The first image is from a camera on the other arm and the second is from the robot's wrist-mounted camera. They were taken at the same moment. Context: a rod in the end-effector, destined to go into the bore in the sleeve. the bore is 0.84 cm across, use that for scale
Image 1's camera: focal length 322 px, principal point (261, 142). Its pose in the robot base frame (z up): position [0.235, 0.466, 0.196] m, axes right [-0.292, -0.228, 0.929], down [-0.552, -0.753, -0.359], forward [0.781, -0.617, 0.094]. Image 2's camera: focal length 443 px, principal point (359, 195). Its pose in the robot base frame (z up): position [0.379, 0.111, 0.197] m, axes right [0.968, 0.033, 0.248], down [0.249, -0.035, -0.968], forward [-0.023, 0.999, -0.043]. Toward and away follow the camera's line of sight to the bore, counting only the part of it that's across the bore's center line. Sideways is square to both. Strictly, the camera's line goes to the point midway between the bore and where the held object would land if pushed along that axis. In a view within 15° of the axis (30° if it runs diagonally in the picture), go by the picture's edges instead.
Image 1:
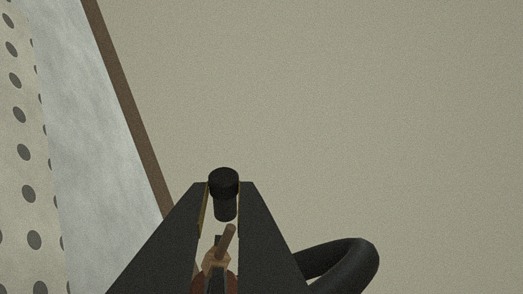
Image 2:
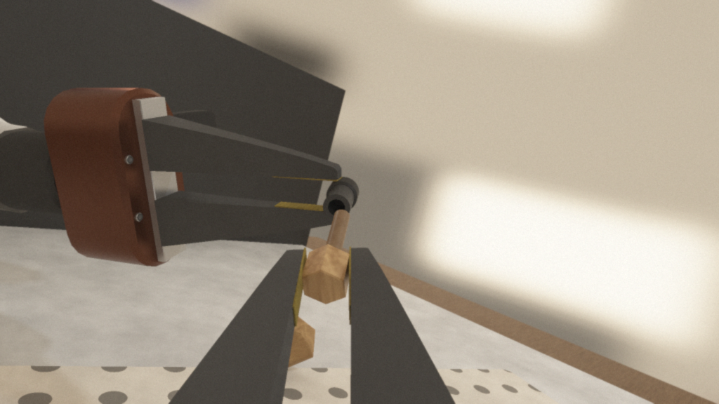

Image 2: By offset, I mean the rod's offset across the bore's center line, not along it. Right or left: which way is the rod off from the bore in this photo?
It's off to the right.
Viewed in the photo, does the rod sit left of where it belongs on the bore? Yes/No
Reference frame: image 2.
No
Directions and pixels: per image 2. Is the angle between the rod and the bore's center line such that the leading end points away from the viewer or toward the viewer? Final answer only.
Toward
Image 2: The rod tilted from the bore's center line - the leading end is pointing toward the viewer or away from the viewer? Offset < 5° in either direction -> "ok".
Toward
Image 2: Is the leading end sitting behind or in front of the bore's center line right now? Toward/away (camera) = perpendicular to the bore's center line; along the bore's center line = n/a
In front
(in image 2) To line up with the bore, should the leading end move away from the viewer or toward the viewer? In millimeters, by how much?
Away, 4.6 mm
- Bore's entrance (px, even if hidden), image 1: (225, 213)
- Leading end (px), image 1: (231, 226)
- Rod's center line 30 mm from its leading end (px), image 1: (218, 256)
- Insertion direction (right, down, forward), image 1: [0.02, -0.82, -0.57]
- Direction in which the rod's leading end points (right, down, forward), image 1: [0.34, -0.80, -0.49]
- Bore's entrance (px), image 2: (336, 207)
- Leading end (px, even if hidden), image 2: (342, 215)
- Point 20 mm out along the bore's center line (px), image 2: (329, 221)
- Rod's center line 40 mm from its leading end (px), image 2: (325, 281)
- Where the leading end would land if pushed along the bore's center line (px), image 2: (347, 202)
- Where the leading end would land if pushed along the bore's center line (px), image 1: (230, 206)
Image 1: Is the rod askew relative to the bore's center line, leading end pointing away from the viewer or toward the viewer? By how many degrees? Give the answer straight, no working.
Away, 1°
